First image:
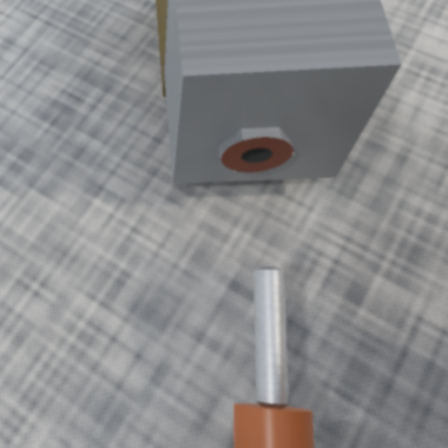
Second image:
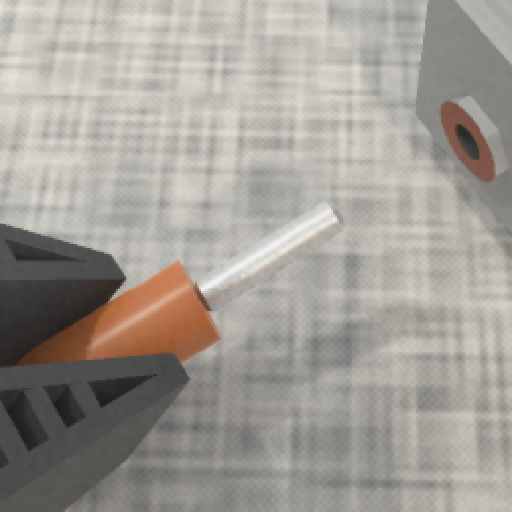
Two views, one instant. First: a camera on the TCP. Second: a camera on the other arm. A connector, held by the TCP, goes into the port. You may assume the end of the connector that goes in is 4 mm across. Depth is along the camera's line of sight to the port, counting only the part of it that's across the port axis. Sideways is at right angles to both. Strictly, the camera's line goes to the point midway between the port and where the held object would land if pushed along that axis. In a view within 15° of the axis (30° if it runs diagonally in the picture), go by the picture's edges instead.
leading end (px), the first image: (268, 267)
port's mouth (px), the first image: (256, 155)
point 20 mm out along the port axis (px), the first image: (277, 282)
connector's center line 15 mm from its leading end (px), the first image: (271, 382)
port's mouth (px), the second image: (467, 141)
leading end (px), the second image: (338, 213)
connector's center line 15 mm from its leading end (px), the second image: (223, 284)
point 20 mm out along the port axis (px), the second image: (327, 227)
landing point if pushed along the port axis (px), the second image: (463, 137)
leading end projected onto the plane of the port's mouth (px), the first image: (251, 155)
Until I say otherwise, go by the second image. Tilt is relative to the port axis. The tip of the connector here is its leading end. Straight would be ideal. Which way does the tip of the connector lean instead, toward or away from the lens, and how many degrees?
Toward the lens, 13°
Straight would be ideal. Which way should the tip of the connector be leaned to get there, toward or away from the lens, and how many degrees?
Away from the lens, 13°
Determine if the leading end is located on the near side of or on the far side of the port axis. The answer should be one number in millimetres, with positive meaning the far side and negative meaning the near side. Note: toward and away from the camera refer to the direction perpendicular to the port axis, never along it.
0.4
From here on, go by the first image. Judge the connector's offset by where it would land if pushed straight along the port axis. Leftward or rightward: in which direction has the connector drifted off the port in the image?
Leftward
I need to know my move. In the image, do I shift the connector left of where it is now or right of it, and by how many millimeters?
Right of it, 0.8 mm
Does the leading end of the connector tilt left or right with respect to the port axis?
right
